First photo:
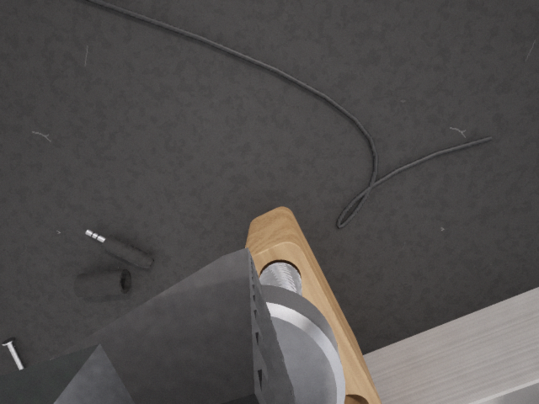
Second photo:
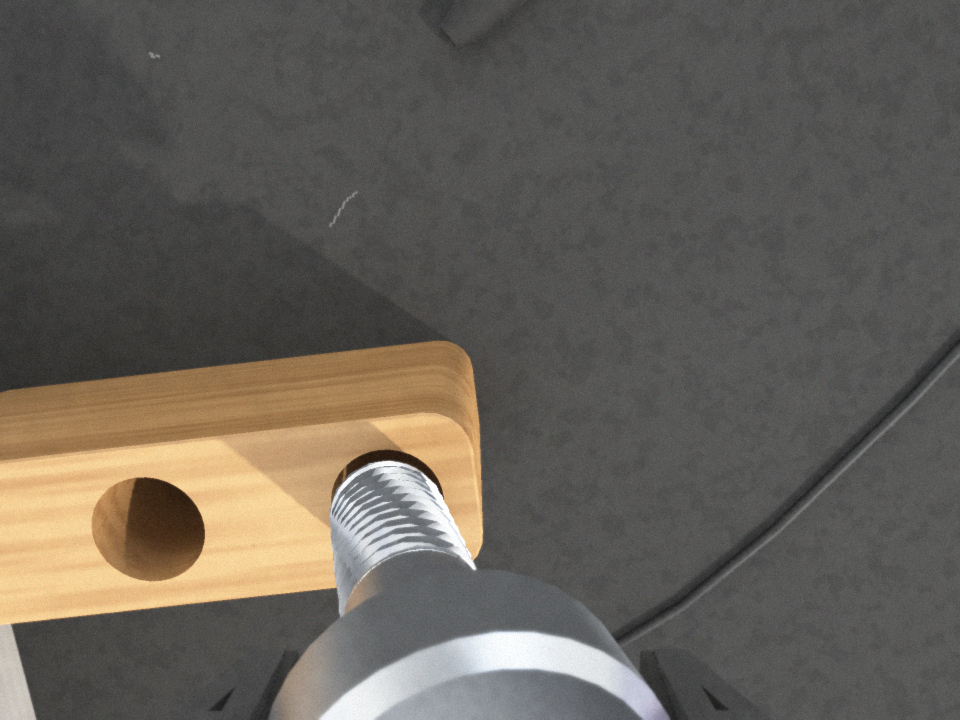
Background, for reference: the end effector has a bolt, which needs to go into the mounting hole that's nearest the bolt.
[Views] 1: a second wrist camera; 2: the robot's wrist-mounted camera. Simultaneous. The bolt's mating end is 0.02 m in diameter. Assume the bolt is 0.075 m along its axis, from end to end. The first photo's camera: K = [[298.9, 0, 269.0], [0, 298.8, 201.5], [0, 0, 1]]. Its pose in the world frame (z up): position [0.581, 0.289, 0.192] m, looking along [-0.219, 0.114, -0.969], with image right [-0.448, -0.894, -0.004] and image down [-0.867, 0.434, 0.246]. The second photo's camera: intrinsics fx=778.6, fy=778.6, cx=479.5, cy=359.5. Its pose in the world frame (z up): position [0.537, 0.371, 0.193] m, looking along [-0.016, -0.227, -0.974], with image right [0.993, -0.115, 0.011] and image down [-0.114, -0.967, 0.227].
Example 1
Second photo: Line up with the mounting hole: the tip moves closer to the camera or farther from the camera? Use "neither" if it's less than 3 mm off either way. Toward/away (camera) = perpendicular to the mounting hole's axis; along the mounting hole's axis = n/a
neither
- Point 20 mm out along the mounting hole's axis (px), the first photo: [281, 303]
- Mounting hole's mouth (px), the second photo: [387, 503]
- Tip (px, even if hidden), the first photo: [280, 282]

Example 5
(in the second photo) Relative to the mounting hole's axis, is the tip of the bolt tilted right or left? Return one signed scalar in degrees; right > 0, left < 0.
-12

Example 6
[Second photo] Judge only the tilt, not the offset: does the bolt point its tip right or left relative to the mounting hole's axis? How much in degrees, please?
Left, 12°
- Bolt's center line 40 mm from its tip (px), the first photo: [272, 320]
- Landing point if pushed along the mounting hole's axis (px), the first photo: [280, 278]
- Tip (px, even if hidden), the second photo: [385, 512]
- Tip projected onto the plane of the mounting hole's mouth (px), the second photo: [387, 504]
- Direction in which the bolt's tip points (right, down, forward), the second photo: [-0.23, -0.20, 0.95]

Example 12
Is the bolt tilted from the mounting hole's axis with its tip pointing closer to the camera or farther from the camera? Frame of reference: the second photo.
Farther

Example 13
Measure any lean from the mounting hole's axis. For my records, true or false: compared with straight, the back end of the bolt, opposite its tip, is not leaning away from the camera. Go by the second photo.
True
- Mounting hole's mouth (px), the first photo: [280, 279]
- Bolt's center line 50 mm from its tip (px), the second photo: [436, 678]
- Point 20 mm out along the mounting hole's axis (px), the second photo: [374, 555]
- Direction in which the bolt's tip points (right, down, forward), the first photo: [0.10, -0.05, 0.99]
